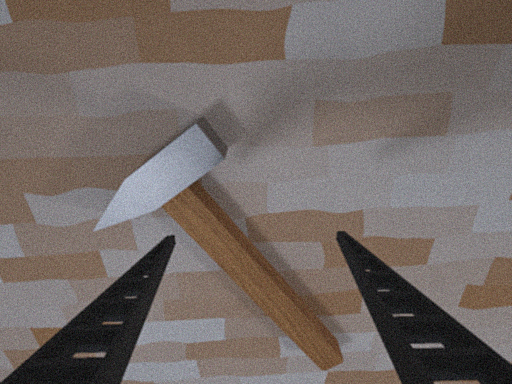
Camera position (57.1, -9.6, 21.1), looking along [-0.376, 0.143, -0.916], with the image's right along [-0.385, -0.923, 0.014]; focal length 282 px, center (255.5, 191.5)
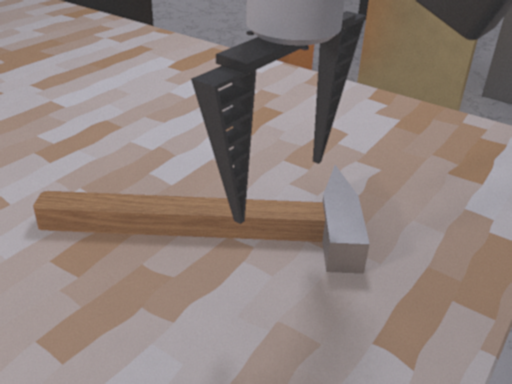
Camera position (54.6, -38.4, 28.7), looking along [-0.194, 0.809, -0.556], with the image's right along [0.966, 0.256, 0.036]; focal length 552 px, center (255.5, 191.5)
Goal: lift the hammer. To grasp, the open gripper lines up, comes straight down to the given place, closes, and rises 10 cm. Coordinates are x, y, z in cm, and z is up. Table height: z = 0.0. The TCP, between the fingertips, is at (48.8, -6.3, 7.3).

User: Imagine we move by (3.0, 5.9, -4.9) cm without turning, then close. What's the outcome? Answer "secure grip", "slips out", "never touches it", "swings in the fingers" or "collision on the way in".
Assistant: swings in the fingers

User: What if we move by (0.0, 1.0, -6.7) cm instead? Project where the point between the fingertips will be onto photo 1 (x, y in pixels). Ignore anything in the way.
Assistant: (243, 195)

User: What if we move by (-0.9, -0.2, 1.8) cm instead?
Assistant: (266, 268)
